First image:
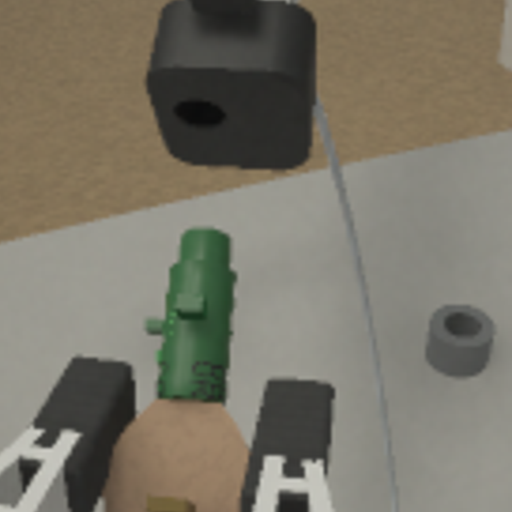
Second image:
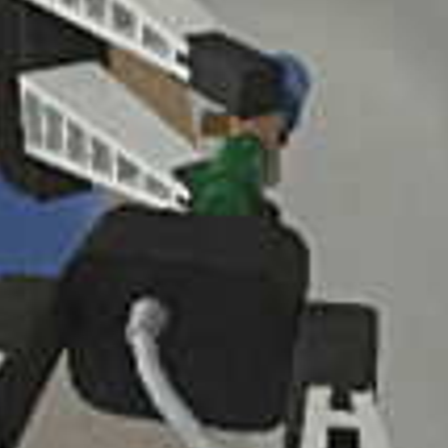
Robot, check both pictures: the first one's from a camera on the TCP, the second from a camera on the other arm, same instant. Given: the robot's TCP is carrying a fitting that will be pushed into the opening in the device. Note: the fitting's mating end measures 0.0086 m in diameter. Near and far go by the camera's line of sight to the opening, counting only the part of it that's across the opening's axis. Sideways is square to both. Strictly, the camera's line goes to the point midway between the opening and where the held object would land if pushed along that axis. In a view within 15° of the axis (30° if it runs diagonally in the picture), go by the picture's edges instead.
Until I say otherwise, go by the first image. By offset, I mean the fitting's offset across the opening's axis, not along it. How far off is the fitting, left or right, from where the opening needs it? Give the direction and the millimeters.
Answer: 4.3 mm right
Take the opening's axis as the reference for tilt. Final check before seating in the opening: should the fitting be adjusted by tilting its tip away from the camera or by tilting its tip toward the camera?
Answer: It should be adjusted by tilting its tip 2° toward the camera.
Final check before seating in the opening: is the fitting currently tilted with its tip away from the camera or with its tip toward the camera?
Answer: It is tilted with its tip 2° away from the camera.
